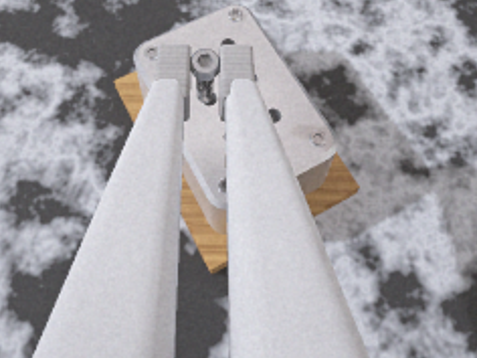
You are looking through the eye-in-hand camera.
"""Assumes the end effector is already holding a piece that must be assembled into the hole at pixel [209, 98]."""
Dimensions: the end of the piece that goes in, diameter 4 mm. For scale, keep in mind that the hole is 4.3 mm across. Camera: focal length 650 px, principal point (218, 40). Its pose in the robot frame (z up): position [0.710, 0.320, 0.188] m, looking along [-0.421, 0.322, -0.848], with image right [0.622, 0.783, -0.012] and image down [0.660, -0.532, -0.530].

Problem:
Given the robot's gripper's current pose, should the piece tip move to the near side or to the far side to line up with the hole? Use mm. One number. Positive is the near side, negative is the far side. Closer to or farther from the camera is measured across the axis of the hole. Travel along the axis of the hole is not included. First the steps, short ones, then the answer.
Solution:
Bottom at (204, 95), hole at (209, 98)
Gap along the axis ≈ 20.6 mm
Pushed straight in, it lands at (207, 131)
Its miss has a component of 32.5 px to the near side
Scale that way ≈ 3.4 px/mm
Offset = 32.5 / 3.4 = 9.6 mm
So: -9.6

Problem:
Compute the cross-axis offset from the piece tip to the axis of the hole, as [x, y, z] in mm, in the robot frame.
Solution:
[-7.2, 6.4, 0.0]

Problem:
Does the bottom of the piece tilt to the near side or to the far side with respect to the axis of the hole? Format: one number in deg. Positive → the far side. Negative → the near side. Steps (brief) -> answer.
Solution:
Bottom at (204, 95)
20 mm back along its center line: (205, 61)
If it were straight, that would be at (202, 52)
The difference has a component of 8.9 px to the near side
At about 4.1 px/mm, that's 8.9 / 4.1 = 2.2 mm
Its rear end leans asin(2.2 / 20) = 6° that way, so its bottom points to the far side
So: 6

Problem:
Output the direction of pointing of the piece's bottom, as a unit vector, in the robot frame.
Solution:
[-0.11, 0.04, -0.99]

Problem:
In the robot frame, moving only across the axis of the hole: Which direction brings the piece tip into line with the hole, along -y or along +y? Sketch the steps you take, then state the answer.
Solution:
Move right ≈ 1.1 mm, along [0.57, 0.82, 0.00]
Move to the far side ≈ 9.6 mm, along [-0.82, 0.57, 0.00]
y: 1.1 × 0.82 + 9.6 × 0.57 = 6.4 mm
So: +y

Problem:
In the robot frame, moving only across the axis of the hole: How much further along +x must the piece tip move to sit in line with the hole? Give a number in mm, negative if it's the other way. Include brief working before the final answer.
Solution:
Move right ≈ 1.1 mm, along [0.57, 0.82, 0.00]
Move to the far side ≈ 9.6 mm, along [-0.82, 0.57, 0.00]
x: 1.1 × 0.57 + 9.6 × -0.82 = -7.2 mm
So: -7.2

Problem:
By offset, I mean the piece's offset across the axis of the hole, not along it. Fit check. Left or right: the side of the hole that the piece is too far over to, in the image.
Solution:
Left

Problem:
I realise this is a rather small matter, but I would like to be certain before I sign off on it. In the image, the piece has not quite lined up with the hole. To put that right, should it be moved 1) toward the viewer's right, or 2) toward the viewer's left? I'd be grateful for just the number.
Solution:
1

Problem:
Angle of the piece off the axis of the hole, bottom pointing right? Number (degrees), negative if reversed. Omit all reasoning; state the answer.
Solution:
-2

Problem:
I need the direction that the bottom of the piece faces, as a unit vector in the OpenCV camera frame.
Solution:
[-0.02, 0.44, 0.90]

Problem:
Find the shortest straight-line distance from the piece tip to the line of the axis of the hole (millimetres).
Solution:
9.6
